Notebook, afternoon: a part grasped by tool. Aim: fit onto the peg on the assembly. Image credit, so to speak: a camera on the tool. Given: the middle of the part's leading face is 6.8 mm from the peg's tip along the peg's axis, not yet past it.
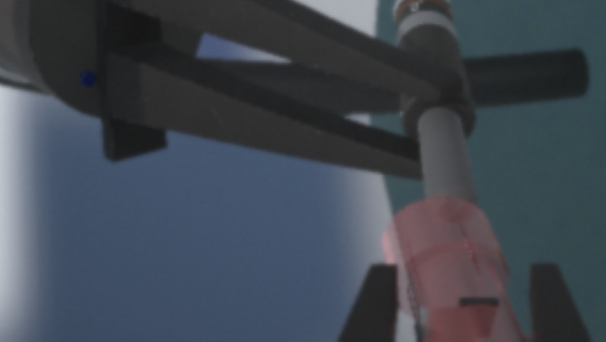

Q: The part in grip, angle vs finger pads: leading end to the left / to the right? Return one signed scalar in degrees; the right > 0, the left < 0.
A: -12

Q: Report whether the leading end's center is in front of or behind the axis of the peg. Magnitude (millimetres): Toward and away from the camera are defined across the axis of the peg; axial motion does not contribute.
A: behind, 0.4 mm

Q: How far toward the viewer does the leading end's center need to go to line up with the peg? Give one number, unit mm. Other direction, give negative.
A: 0.4

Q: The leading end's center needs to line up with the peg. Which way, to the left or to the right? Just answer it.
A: right

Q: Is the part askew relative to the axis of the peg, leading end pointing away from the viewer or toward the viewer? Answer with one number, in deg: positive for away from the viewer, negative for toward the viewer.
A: -1

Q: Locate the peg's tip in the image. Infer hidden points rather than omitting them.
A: (453, 211)

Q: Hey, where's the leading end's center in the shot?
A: (436, 238)

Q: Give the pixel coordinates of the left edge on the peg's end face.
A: (438, 213)

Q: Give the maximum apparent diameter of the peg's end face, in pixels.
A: 30 px

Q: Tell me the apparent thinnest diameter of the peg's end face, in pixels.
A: 23 px

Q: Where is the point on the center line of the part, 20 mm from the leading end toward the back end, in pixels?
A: (462, 313)

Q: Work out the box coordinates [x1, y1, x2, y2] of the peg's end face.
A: [438, 200, 468, 223]

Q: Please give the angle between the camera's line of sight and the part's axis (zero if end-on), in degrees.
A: 38°

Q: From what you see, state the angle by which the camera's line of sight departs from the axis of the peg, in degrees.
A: 35°

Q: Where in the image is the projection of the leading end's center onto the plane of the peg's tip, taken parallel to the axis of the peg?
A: (433, 215)

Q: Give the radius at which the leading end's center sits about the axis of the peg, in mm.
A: 3.5 mm
